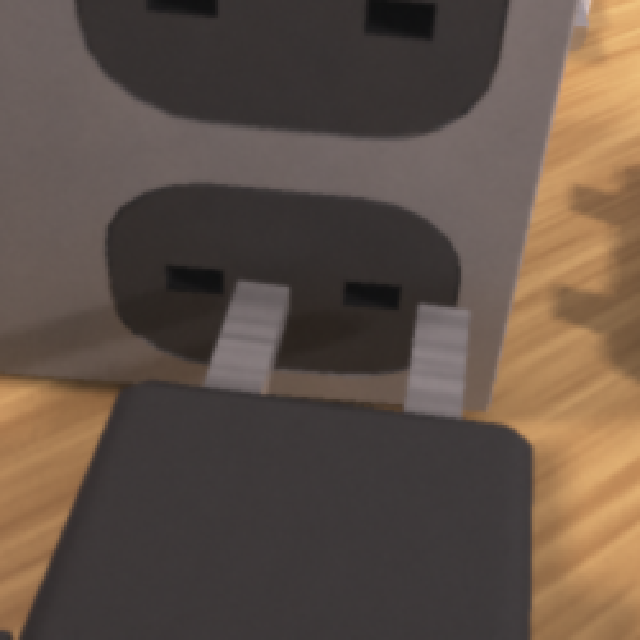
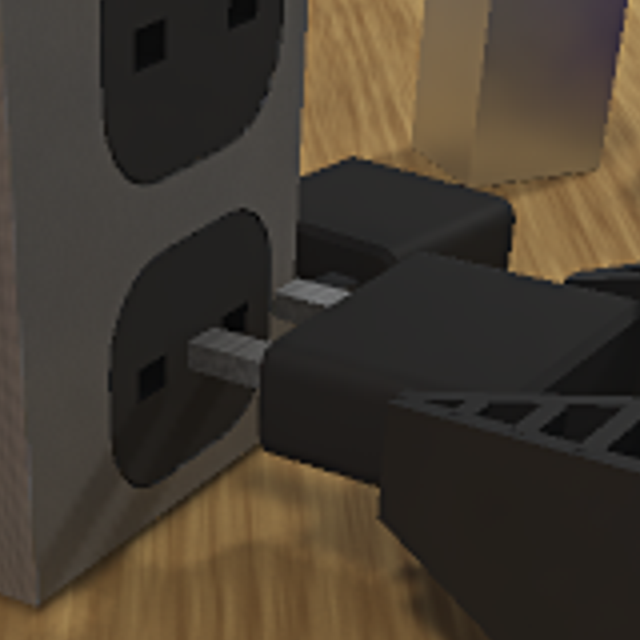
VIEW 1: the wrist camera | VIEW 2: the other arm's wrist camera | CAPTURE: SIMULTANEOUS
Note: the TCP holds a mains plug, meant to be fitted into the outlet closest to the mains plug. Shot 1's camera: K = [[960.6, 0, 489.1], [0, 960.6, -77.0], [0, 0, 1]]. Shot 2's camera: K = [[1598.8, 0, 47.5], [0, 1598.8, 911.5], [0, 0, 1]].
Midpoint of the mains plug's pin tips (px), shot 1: [354, 302]
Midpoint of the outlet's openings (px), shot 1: [283, 288]
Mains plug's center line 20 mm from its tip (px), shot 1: [321, 466]
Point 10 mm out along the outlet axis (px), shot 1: [267, 361]
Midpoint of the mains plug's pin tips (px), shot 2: [241, 321]
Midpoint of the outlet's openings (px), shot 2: [194, 350]
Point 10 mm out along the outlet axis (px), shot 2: [251, 365]
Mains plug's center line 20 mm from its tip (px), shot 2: [355, 352]
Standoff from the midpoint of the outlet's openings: 0.3 cm
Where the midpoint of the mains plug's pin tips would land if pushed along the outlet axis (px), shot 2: [227, 318]
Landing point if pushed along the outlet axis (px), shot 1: [356, 285]

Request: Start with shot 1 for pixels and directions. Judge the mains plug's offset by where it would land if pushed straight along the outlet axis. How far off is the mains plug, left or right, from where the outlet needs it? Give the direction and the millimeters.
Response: 9 mm right

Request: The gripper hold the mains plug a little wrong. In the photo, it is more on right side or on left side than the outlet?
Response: Right side

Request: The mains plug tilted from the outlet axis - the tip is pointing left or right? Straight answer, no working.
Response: Right

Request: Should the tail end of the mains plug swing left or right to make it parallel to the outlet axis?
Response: Right

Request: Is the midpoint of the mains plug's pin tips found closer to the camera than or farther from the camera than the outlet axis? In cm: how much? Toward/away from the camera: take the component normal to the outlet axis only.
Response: 0.2 cm closer

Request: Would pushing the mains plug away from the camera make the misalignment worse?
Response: No
